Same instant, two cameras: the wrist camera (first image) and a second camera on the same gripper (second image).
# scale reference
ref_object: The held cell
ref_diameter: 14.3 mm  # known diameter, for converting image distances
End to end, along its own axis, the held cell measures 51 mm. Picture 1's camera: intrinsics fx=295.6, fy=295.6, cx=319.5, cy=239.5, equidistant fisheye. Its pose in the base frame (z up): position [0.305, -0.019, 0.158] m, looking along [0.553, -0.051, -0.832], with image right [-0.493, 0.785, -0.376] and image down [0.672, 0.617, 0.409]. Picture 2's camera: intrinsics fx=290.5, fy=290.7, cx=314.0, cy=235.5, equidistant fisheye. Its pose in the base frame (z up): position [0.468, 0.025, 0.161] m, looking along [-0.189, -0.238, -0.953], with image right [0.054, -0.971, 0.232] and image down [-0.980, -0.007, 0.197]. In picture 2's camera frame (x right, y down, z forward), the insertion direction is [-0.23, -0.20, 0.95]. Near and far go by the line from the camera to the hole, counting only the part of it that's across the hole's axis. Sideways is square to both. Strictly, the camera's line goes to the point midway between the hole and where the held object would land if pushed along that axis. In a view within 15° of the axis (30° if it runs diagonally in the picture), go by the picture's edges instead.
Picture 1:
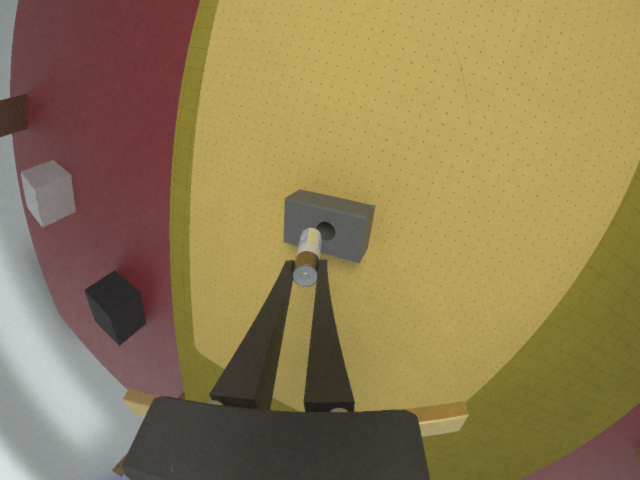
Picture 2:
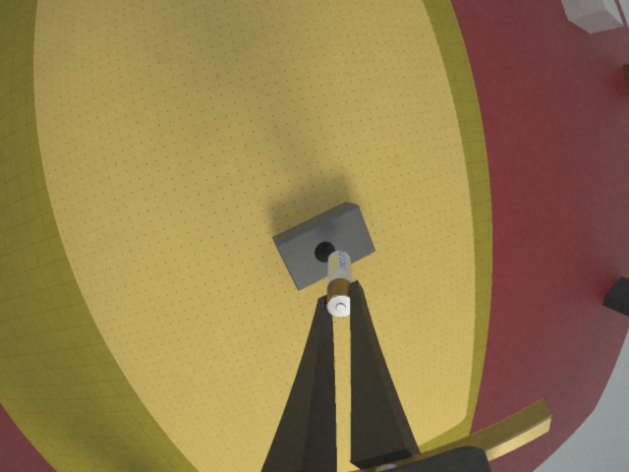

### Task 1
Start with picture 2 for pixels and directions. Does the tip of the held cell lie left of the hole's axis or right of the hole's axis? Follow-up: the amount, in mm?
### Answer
right, 4.2 mm

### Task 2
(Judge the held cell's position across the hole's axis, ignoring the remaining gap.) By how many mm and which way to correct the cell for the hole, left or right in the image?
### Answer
4.2 mm left

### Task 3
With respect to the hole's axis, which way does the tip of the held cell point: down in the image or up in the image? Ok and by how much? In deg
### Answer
up, 10.6 deg
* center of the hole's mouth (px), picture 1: [325, 231]
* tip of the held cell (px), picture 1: [311, 237]
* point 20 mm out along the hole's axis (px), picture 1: [315, 242]
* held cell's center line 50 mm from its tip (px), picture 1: [305, 276]
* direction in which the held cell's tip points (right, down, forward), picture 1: [0.04, -0.42, 0.91]
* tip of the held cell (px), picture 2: [339, 260]
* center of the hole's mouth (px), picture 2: [325, 252]
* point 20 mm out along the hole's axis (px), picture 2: [333, 259]
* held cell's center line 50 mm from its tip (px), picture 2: [340, 306]
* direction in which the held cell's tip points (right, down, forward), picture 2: [0.06, -0.38, 0.92]
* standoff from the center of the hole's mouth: 19.0 mm
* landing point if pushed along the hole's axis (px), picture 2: [330, 252]
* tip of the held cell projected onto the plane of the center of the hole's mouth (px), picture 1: [321, 227]

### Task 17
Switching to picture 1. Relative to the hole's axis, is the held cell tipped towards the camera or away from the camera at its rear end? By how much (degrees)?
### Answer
towards, 13.8 deg

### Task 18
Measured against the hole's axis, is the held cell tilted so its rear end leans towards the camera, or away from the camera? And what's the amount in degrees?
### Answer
towards, 13.8 deg
